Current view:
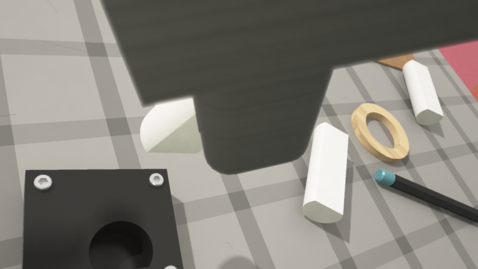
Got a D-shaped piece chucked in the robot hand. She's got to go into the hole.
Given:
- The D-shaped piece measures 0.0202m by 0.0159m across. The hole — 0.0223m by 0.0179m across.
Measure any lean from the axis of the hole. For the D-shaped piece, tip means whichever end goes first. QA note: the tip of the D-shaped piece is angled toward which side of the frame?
Left
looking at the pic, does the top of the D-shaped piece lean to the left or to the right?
right
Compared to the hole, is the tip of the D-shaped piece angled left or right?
Left.
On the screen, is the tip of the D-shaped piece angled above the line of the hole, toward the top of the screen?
Yes
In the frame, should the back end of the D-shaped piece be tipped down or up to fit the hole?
up
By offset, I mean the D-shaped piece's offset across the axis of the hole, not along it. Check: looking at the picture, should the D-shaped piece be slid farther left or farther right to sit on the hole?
Farther left
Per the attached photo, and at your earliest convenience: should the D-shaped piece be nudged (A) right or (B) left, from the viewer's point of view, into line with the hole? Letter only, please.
B
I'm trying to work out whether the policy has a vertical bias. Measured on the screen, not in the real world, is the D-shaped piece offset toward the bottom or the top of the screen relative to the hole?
Top
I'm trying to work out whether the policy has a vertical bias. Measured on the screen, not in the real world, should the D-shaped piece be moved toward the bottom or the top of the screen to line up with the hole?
Bottom
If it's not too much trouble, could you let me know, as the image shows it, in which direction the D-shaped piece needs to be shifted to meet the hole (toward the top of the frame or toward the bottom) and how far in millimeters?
Toward the bottom of the frame, 26 mm
